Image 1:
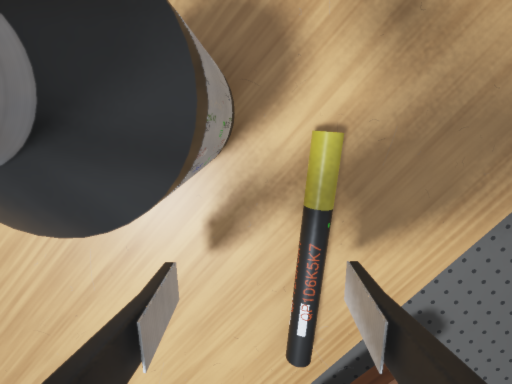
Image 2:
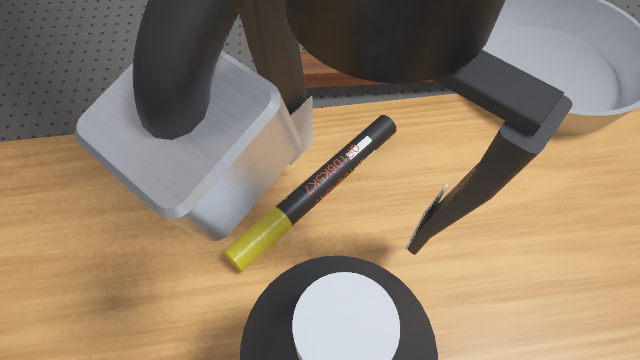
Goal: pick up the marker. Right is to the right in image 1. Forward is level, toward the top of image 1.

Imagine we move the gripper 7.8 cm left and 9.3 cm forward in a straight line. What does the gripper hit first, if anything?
The bottle
